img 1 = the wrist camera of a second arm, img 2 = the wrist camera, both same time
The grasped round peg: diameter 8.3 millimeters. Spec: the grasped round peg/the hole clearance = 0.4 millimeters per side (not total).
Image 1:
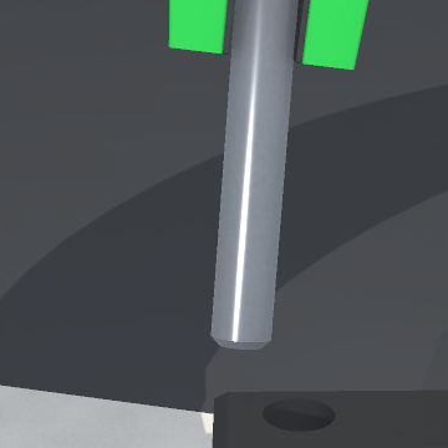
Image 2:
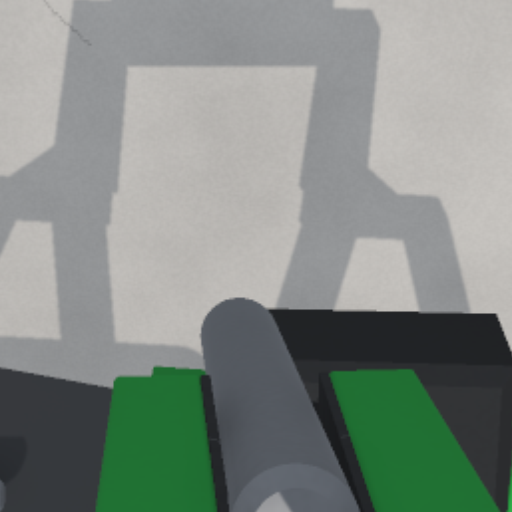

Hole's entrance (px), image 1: (298, 414)
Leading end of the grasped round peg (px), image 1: (240, 346)
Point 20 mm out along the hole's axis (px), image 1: (302, 259)
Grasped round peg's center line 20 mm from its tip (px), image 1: (251, 200)
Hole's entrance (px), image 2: (301, 435)
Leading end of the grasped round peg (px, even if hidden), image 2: (238, 333)
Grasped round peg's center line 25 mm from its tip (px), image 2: (254, 389)
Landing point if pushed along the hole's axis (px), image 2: (239, 320)
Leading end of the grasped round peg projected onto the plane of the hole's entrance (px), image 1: (240, 369)
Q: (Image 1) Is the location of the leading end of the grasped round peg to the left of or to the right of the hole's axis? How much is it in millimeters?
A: 7.7 mm left
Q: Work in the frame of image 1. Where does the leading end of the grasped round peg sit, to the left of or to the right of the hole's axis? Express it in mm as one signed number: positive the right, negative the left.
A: -7.7
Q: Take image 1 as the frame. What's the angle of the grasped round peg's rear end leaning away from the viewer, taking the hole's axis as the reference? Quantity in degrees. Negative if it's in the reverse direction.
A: 14
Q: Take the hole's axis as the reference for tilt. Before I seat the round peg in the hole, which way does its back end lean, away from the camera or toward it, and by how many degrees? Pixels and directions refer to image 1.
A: Away from the camera, by 14 degrees.
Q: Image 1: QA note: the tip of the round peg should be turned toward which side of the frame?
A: Right
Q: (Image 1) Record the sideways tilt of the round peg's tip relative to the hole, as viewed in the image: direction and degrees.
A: Left, 4°
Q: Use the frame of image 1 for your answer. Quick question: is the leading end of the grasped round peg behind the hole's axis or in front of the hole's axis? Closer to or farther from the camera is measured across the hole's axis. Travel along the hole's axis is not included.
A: Behind
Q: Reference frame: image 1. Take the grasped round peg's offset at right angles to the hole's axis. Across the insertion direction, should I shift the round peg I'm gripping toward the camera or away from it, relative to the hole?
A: I should shift it toward the camera.
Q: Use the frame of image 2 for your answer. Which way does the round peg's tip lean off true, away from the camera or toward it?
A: Away
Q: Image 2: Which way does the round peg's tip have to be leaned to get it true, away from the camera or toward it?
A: Toward
